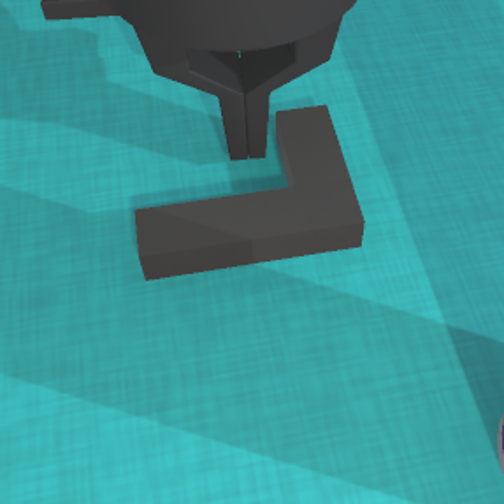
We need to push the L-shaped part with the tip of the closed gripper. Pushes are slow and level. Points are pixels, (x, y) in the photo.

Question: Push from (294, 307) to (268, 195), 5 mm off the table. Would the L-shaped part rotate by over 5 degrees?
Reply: No.
